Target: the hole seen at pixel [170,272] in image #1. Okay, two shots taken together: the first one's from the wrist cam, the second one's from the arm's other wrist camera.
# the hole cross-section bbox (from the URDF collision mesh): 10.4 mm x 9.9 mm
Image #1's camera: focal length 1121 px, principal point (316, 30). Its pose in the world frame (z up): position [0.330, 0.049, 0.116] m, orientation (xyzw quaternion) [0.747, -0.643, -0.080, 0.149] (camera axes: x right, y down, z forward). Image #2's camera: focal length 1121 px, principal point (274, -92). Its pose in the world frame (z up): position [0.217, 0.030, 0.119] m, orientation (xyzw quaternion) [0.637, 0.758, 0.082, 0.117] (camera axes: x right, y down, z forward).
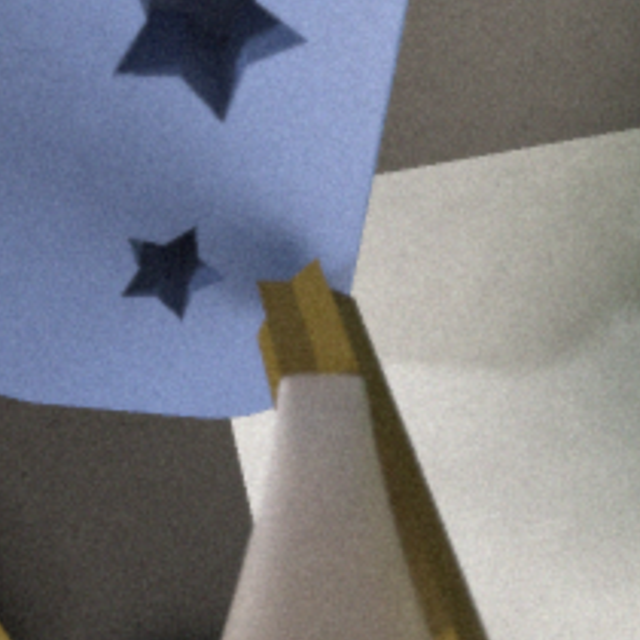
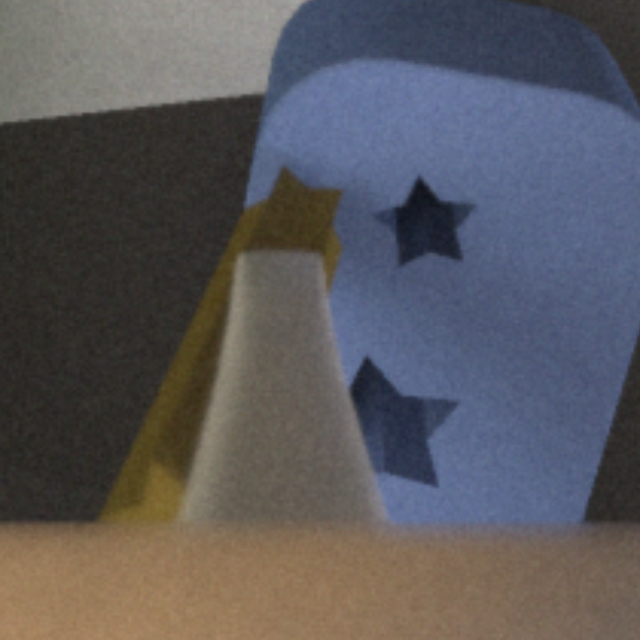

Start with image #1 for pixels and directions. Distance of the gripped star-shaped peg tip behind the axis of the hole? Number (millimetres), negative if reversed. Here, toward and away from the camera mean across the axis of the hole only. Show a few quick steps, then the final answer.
Image #1: tip at (299, 300), hole at (170, 272)
Image #2: tip at (299, 211), hole at (425, 225)
Let g be the gap along the axis, d the offset away from image #1's camera, and s the offset to the right in image #1
s ≈ 12.1 mm
In image #1 it looks 1.7 mm out along the axis: 0.52 g + 0.85 d - 0.09 s = 1.7
In image #2 it looks -2.1 mm out along the axis: 0.52 g - 0.84 d - 0.12 s = -2.1
Solving: g = 2.0 mm, d = 2.0 mm
Final answer: 2.0

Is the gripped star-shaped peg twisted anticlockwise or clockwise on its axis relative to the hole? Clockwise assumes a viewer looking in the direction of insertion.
anticlockwise

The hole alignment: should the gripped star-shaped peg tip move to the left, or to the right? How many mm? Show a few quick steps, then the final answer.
Tip at (299, 300), hole at (170, 272)
Gap along the axis ≈ 2.1 mm
Pushed straight in, it lands at (298, 288)
Its miss has a component of 127.3 px to the right
Scale that way ≈ 10.55 px/mm
Offset = 127.3 / 10.55 = 12.1 mm
Final answer: left, 12.1 mm

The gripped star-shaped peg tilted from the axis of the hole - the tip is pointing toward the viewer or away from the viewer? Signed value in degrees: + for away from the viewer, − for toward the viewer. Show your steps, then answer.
Tip at (299, 300)
10 mm back along its center line: (321, 368)
If it were straight, that would be at (306, 365)
The difference has a component of 4.6 px away from the viewer
At about 9.95 px/mm, that's 4.6 / 9.95 = 0.5 mm
Its back end leans asin(0.5 / 10) = 3° that way, so its tip points toward the viewer
Final answer: -3

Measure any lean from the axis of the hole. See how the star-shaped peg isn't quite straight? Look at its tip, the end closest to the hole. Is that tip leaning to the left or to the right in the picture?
Left

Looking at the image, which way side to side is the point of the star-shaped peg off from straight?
Left
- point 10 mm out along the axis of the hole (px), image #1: (164, 334)
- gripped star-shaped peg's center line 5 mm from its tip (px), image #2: (290, 237)
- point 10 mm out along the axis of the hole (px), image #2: (431, 286)
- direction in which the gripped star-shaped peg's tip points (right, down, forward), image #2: [0.20, -0.22, 0.95]
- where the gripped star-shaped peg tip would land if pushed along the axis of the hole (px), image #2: (301, 199)
